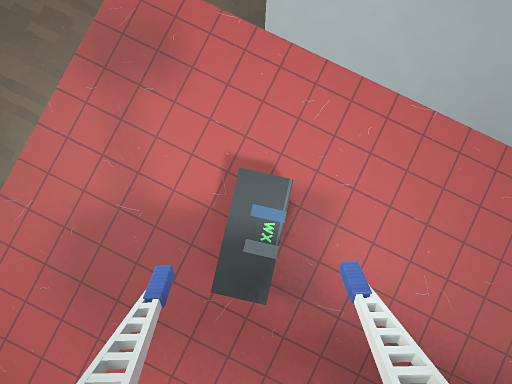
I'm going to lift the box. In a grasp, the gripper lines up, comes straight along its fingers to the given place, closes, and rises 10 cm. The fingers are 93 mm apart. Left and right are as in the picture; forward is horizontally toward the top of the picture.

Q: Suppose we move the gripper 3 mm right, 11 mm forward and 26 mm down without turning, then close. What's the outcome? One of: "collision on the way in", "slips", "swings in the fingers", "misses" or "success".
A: misses

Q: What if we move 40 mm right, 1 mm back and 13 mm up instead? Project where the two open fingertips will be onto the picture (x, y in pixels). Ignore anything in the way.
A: (245, 278) and (427, 274)

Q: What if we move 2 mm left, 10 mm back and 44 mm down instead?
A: (189, 269) and (317, 266)

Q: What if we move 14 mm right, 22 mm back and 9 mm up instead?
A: (194, 316) and (372, 312)

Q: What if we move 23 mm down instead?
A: (185, 261) and (328, 258)

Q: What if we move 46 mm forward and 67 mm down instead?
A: (200, 193) and (312, 191)

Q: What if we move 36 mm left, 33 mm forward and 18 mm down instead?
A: (127, 211) and (273, 207)

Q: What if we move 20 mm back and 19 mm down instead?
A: (183, 295) and (330, 291)
